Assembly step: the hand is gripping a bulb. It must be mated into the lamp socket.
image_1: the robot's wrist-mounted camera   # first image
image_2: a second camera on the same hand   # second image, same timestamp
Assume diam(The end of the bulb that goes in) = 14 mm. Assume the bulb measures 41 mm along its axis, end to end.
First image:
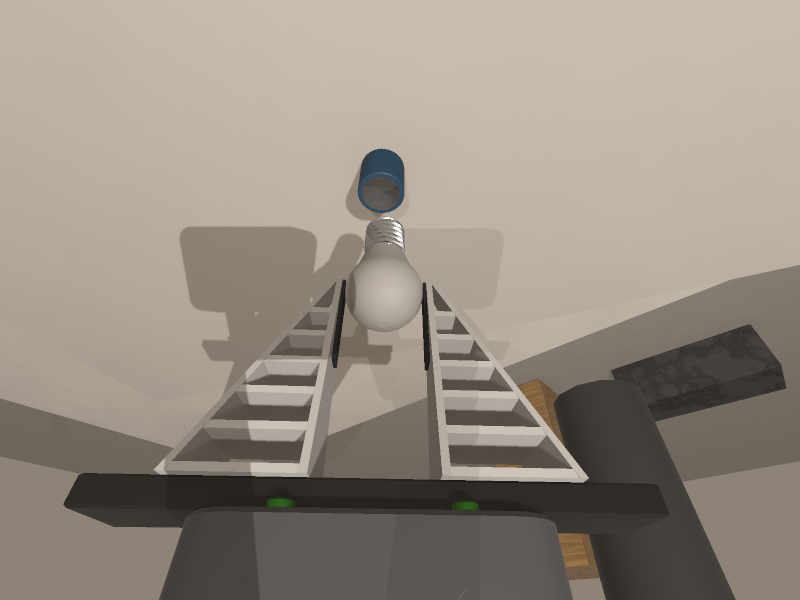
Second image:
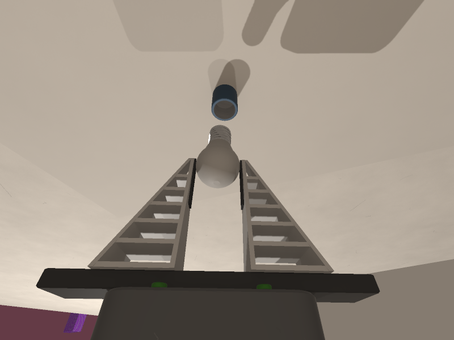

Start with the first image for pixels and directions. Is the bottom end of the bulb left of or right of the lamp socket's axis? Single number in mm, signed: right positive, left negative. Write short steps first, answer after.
Leading end at (385, 231), lamp socket at (381, 194)
Gap along the axis ≈ 24.6 mm
Pushed straight in, it lands at (386, 192)
Its miss has a component of 5.8 px right
Scale that way ≈ 2.5 px/mm
Offset = 5.8 / 2.5 = 2.3 mm
Final answer: +2.3
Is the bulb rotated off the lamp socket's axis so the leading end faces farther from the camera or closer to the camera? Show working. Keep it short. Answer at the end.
If it were straight, the bulb would be seen about 38° from end-on
It's seen about 40° from end-on
Its tail end leans 40 - 38 = 2° farther from the camera, so its leading end points closer to the camera
Final answer: closer
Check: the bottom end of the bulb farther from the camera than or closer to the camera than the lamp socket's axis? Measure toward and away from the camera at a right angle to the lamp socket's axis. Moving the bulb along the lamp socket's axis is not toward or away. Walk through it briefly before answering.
The first image: leading end at (385, 231), lamp socket at (381, 194)
The second image: leading end at (220, 133), lamp socket at (224, 110)
Let g be the gap along the axis, d the offset away from the first image's camera, and s the offset to the right in the first image
s ≈ 2.3 mm
In the first image it looks 12.6 mm out along the axis: 0.55 g + 0.84 d - 0.01 s = 12.6
In the second image it looks 14.3 mm out along the axis: 0.56 g - 0.83 d - 0.04 s = 14.3
Solving: g = 24.3 mm, d = -0.9 mm
Final answer: closer
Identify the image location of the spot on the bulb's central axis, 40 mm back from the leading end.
(383, 321)
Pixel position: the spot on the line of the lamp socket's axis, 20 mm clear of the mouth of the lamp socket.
(379, 224)
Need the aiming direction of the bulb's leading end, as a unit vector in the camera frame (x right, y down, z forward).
[-0.01, -0.77, 0.63]
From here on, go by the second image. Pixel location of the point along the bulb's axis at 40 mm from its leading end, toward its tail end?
(216, 181)
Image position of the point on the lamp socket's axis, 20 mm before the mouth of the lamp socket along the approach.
(224, 128)
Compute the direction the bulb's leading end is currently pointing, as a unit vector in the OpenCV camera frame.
[0.02, -0.73, 0.68]
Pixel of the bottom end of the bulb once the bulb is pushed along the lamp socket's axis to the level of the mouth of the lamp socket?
(221, 111)
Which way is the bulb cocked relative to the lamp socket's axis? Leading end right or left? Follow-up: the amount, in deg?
right, 1°
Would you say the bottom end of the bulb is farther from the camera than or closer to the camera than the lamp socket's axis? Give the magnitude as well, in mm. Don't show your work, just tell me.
farther, 0.8 mm
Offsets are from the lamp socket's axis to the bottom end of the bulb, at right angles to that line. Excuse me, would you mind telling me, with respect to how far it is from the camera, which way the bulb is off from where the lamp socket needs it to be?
Too far from the camera
